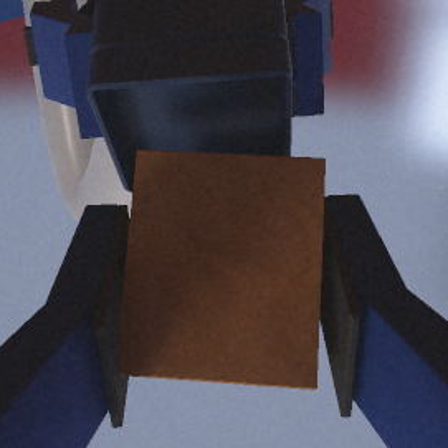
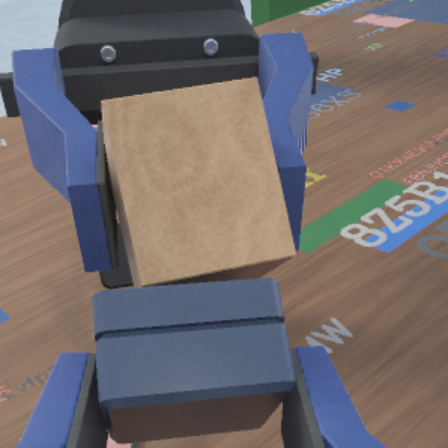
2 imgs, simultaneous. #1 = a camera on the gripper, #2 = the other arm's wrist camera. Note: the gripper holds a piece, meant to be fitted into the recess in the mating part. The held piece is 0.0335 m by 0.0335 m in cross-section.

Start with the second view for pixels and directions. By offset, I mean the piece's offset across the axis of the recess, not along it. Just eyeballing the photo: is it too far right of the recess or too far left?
It's too far right.
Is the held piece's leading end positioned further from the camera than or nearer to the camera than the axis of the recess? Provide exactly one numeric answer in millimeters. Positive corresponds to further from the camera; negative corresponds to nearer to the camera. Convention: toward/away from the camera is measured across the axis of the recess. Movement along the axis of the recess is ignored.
-0.1
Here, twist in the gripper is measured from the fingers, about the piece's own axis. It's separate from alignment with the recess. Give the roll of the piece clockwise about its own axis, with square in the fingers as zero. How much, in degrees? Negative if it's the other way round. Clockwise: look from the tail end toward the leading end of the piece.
-4
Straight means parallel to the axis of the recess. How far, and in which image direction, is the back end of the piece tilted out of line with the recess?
5° to the left
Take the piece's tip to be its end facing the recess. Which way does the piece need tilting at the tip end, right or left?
Left
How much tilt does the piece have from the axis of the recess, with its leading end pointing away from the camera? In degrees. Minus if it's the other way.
19
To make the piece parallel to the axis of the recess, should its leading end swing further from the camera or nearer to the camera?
Nearer
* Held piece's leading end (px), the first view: [236, 176]
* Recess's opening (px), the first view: [198, 140]
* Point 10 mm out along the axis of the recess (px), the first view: [199, 181]
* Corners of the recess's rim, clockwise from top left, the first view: [91, 90], [286, 76], [284, 181], [129, 191]
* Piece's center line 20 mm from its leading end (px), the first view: [229, 275]
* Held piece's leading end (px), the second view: [209, 281]
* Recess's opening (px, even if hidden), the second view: [182, 319]
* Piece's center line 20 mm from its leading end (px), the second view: [190, 199]
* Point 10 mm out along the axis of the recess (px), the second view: [177, 280]
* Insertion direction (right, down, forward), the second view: [0.13, 0.93, -0.33]
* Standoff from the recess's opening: 8.6 mm
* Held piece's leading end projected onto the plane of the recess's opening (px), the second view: [214, 315]
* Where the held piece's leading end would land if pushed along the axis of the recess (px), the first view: [234, 141]
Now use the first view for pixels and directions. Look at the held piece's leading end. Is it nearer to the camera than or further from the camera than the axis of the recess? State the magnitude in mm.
0.6 mm further
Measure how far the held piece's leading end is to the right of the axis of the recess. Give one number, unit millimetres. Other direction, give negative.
7.3
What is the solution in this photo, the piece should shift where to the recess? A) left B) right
A
